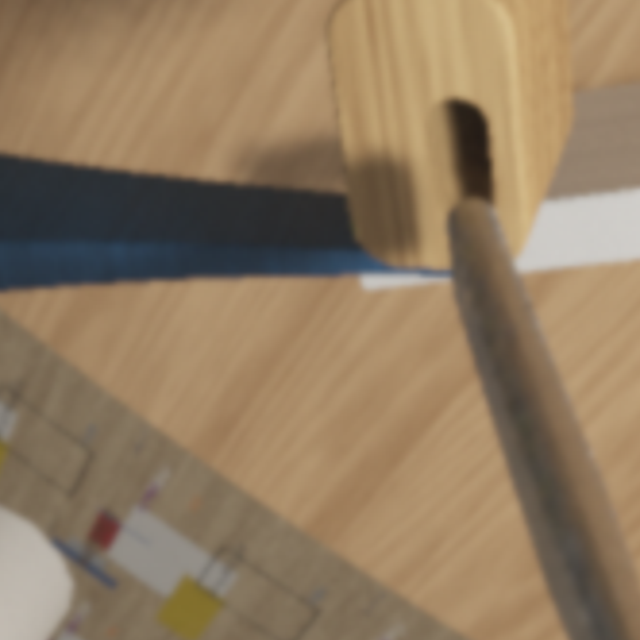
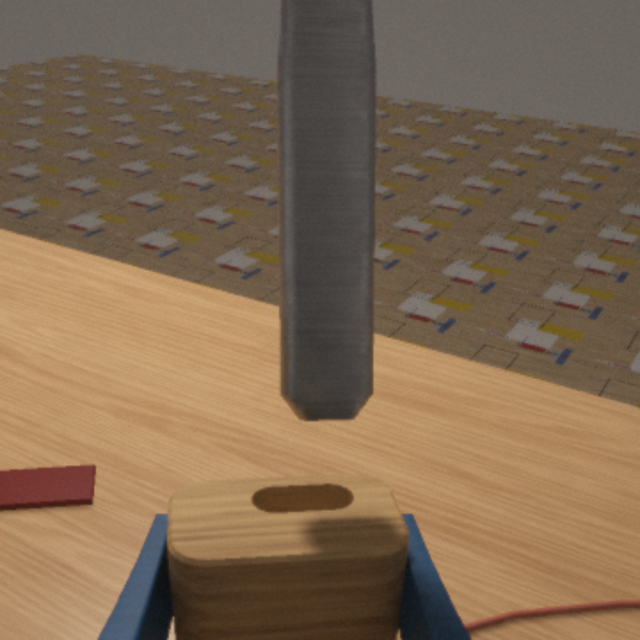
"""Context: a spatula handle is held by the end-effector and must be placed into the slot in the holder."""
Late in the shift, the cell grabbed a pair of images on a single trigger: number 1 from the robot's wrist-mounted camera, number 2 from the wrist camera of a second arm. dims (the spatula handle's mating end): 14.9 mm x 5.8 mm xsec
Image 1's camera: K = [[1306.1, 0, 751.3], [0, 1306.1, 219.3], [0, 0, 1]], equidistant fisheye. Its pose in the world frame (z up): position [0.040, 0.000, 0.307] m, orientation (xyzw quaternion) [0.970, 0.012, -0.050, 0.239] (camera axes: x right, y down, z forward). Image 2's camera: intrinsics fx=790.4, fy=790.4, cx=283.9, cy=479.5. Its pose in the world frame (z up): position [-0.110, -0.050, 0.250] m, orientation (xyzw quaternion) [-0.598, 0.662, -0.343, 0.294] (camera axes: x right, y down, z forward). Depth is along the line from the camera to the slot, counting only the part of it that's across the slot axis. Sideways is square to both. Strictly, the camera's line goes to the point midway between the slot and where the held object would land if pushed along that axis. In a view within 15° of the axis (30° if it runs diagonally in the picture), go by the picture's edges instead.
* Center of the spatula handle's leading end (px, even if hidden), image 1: (469, 241)
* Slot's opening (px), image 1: (461, 161)
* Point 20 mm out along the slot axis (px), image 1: (419, 241)
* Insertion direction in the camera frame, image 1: [0.03, -0.46, 0.89]
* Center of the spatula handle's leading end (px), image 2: (326, 419)
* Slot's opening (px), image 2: (302, 498)
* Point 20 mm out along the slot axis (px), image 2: (306, 387)
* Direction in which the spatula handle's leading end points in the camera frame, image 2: [0.01, 0.98, 0.18]
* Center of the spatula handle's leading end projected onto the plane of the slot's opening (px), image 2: (323, 485)
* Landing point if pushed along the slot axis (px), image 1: (491, 192)
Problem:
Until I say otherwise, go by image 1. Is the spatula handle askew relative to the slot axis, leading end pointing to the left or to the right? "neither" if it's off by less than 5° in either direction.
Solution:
Left
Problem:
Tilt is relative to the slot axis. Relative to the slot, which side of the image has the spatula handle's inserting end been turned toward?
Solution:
Left
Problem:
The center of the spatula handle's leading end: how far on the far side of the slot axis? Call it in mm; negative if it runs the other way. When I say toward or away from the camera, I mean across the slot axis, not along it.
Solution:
1.9
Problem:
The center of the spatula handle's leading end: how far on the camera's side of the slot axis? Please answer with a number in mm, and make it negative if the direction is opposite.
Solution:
-1.9
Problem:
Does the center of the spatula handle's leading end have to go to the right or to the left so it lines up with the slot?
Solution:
Left
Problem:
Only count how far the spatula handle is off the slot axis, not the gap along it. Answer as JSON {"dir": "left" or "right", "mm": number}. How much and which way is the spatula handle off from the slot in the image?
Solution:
{"dir": "right", "mm": 4.9}
